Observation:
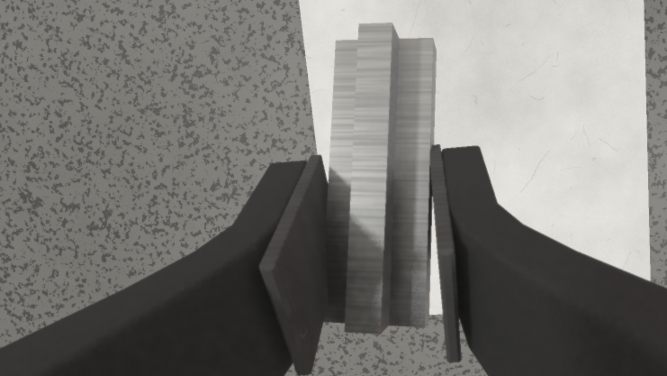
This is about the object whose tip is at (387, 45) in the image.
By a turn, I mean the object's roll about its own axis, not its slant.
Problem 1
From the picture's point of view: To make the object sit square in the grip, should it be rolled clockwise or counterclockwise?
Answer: clockwise
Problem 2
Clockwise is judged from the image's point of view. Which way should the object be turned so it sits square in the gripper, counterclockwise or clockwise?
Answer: clockwise
